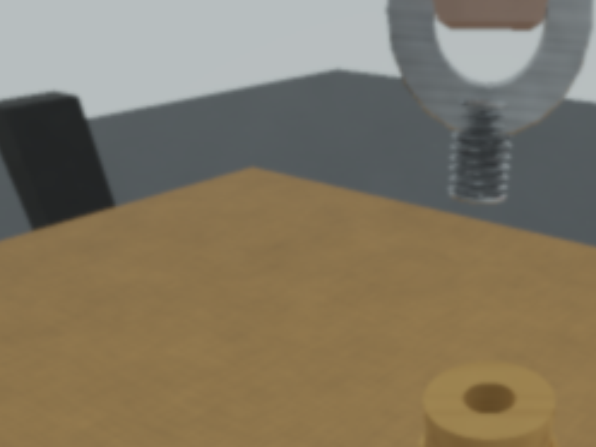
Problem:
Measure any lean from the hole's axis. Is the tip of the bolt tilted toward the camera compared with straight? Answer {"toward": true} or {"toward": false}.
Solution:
{"toward": true}
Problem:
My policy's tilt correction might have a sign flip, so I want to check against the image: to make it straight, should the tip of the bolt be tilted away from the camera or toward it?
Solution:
The tip should be tilted away from the camera.
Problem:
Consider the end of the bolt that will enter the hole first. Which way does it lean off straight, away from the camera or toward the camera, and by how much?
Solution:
Toward the camera, 7°
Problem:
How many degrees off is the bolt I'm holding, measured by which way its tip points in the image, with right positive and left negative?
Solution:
-4°
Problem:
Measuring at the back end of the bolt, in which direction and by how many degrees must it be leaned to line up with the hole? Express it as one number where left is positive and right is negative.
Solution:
+4°
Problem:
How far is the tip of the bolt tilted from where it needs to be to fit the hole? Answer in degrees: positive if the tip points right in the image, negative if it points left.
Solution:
-4°
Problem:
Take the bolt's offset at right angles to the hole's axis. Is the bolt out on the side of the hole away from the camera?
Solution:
Yes
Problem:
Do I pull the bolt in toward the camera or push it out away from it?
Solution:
Pull it in toward the camera, 8 mm.
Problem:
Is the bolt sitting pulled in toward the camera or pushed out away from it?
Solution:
Pushed out away from the camera, 8 mm.
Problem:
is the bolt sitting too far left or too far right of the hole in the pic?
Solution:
too far left
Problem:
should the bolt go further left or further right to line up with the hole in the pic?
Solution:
further right
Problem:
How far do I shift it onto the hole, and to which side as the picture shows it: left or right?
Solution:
2 mm to the right
